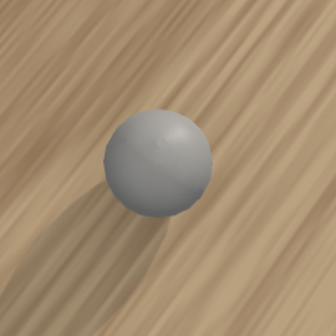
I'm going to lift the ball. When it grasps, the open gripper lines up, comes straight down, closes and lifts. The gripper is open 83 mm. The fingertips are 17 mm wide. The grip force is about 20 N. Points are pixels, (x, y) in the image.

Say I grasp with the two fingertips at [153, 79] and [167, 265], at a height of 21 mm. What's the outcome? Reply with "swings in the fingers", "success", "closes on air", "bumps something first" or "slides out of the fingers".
success
